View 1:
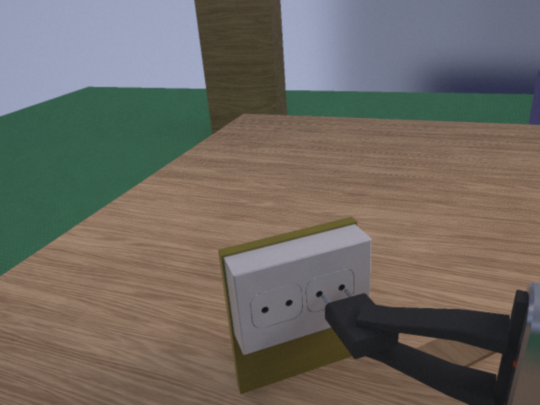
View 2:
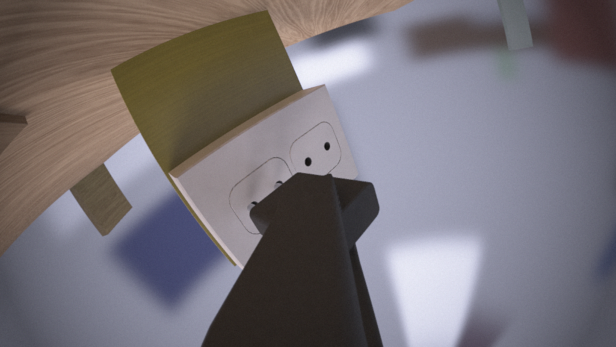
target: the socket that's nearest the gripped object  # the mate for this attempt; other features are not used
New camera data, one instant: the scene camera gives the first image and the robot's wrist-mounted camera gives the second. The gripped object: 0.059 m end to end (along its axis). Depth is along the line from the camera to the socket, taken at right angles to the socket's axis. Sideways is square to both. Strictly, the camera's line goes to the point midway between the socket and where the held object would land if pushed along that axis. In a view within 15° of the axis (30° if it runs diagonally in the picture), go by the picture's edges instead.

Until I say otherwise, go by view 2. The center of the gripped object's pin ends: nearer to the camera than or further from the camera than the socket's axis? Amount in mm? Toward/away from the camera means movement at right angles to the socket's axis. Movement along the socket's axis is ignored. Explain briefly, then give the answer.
View 2: leading end at (263, 196), socket at (267, 195)
View 1: leading end at (335, 293), socket at (330, 290)
Let g be the gap along the axis, d the offset away from view 2's camera, and s the offset downward in view 2
s ≈ 1.1 mm
In view 2 it looks -1.4 mm out along the axis: 0.54 g + 0.84 d - 0.01 s = -1.4
In view 1 it looks 3.7 mm out along the axis: 0.7 g - 0.71 d - 0.08 s = 3.7
Solving: g = 2.3 mm, d = -3.1 mm
=> nearer, 3.1 mm

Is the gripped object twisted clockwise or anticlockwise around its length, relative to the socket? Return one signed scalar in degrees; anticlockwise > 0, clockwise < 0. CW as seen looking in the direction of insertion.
-2

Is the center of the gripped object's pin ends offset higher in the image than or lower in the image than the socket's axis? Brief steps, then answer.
Leading end at (263, 196), socket at (267, 195)
Gap along the axis ≈ 2.3 mm
Pushed straight in, it lands at (261, 196)
Its miss has a component of 2.0 px toward the bottom of the picture
Scale that way ≈ 1.84 px/mm
Offset = 2.0 / 1.84 = 1.1 mm
=> lower
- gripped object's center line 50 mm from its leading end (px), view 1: (369, 335)
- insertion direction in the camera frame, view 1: [-0.34, -0.39, 0.85]
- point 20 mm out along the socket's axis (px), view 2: (288, 202)
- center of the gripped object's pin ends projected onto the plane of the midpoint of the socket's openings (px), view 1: (333, 291)

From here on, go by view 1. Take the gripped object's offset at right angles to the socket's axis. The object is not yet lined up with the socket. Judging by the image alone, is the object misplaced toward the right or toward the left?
Toward the right
